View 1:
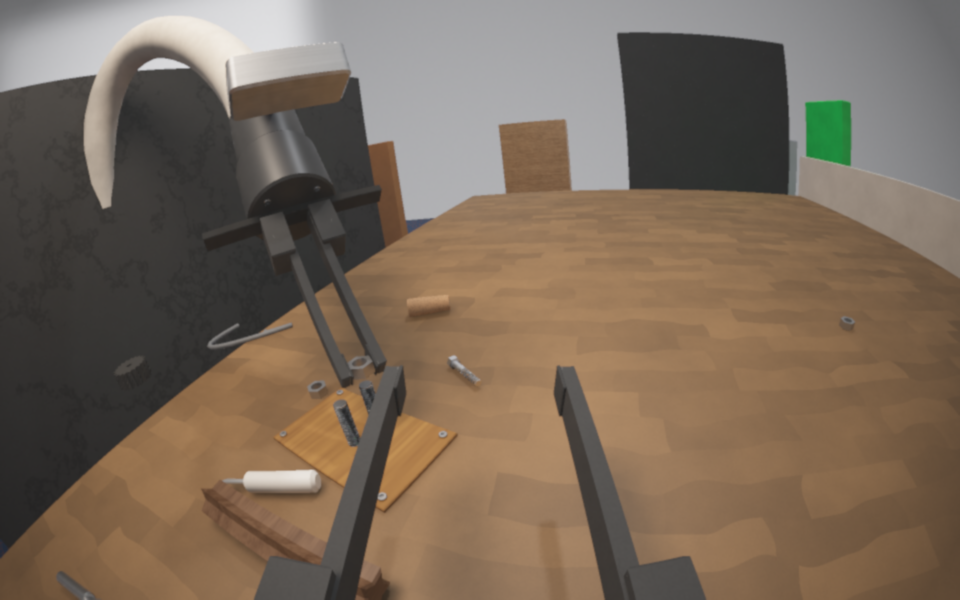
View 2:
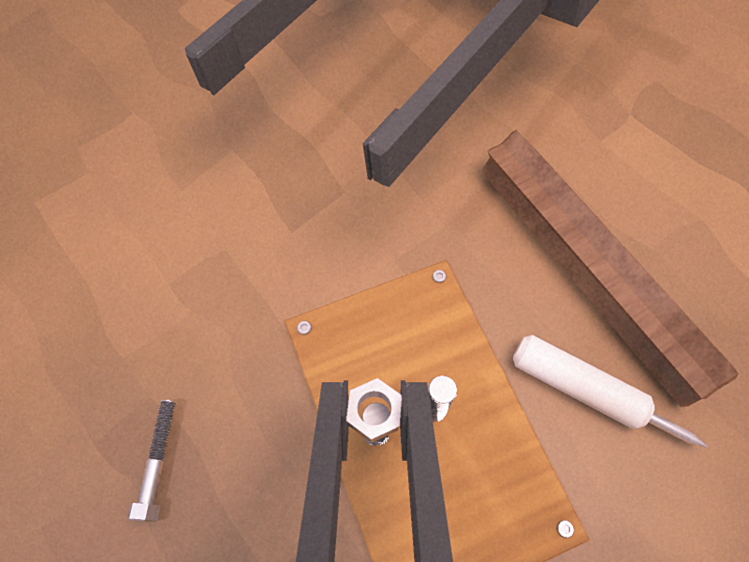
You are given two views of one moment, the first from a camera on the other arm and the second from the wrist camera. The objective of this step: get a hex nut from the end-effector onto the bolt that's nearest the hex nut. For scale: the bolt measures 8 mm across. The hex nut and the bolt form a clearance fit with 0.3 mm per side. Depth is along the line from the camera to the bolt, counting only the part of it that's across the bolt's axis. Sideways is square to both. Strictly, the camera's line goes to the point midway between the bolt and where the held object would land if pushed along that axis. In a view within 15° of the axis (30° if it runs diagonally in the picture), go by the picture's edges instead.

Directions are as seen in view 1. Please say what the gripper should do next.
Shift the hex nut 0.6 mm toward the viewer. Then push it straight on.

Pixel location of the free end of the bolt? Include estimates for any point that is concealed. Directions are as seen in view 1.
(365, 384)

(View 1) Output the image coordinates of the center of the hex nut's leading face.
(362, 372)

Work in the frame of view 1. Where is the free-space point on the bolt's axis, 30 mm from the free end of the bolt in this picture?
(350, 336)

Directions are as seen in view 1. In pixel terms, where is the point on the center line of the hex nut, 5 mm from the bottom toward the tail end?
(360, 365)

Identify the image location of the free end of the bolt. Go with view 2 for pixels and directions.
(376, 416)

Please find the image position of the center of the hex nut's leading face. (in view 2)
(374, 413)

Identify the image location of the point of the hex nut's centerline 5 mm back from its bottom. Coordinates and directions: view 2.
(374, 409)

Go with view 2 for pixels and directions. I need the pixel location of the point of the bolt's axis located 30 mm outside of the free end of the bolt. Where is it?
(377, 390)

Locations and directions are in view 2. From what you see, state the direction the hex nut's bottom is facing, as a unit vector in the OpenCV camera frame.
[0.00, 0.40, 0.92]

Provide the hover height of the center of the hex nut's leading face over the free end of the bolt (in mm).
6.9

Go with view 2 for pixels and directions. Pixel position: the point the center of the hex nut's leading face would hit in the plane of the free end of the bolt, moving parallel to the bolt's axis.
(374, 418)

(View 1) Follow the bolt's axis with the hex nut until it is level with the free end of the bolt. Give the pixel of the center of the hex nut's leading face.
(365, 383)
